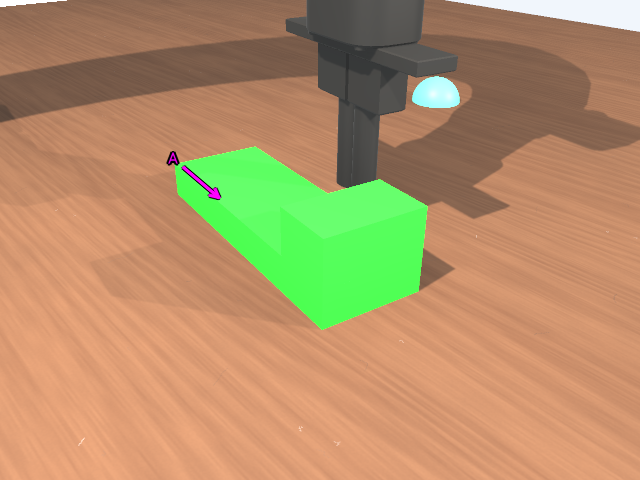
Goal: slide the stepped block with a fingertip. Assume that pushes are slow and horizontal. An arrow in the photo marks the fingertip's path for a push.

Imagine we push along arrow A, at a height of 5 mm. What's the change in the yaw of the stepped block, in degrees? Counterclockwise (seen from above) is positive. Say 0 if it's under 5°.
0
